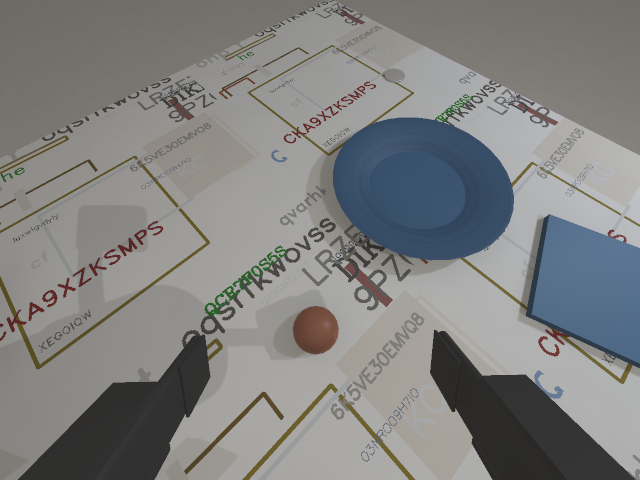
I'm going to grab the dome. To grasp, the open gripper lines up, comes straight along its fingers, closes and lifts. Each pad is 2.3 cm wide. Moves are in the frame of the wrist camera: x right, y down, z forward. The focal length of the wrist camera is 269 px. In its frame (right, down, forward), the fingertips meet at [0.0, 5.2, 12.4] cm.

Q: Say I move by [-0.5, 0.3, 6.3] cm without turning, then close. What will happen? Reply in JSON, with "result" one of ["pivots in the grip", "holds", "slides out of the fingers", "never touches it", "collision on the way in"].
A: {"result": "slides out of the fingers"}
